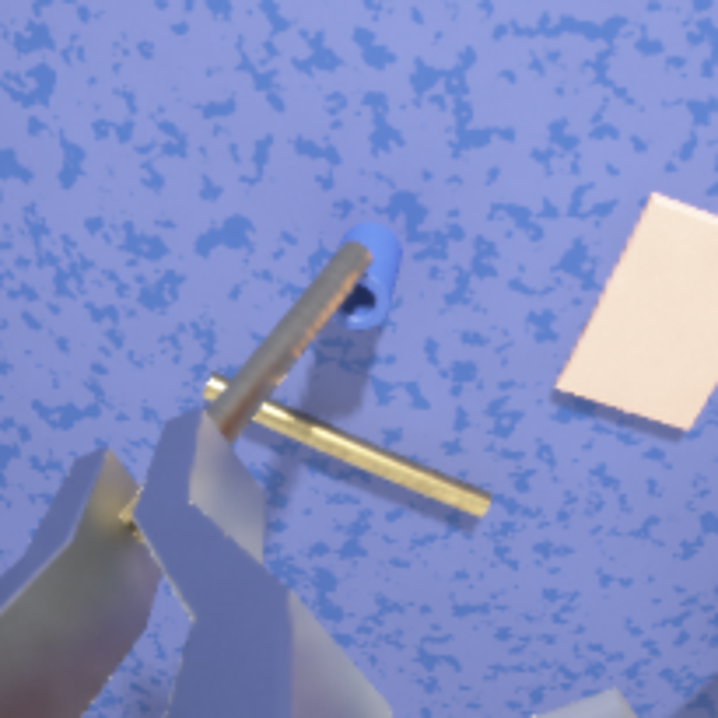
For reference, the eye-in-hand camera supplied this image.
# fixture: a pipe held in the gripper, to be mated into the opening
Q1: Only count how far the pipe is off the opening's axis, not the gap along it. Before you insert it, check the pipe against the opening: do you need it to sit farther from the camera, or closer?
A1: Farther

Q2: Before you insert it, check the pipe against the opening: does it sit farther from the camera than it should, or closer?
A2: Closer

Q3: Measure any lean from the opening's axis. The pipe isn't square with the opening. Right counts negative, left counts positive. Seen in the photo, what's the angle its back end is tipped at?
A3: 15°

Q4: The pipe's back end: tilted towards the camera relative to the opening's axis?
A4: No

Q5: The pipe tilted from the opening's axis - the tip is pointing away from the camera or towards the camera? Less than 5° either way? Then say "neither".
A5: Towards
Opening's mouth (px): (355, 302)
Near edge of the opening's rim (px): (360, 286)
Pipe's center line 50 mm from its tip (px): (207, 442)
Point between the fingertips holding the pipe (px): (169, 479)
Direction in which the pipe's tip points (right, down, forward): [0.36, -0.47, 0.81]
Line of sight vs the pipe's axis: 46°
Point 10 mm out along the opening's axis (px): (347, 330)
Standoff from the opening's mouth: 1.3 mm
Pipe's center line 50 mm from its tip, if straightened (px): (304, 421)
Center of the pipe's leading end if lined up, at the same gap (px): (354, 305)
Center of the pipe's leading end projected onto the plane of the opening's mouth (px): (357, 251)
